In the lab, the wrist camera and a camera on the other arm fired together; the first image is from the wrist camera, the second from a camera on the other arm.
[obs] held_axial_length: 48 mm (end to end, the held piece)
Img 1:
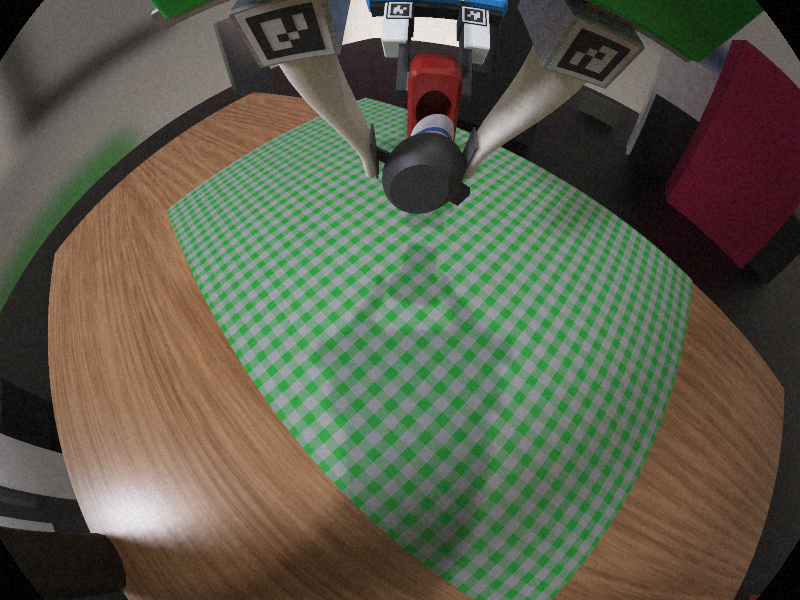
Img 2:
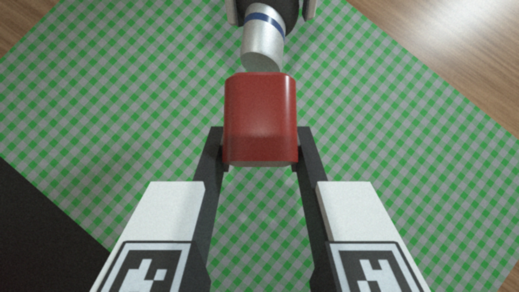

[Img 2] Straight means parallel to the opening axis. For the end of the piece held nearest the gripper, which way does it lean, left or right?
right

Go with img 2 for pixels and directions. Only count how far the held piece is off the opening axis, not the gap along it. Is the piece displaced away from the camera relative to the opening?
Yes

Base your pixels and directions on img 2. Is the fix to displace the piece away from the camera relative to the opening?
No

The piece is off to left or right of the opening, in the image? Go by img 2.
Right

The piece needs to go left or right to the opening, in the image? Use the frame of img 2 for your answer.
Left

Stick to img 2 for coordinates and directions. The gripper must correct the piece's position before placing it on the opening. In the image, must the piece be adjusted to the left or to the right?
To the left
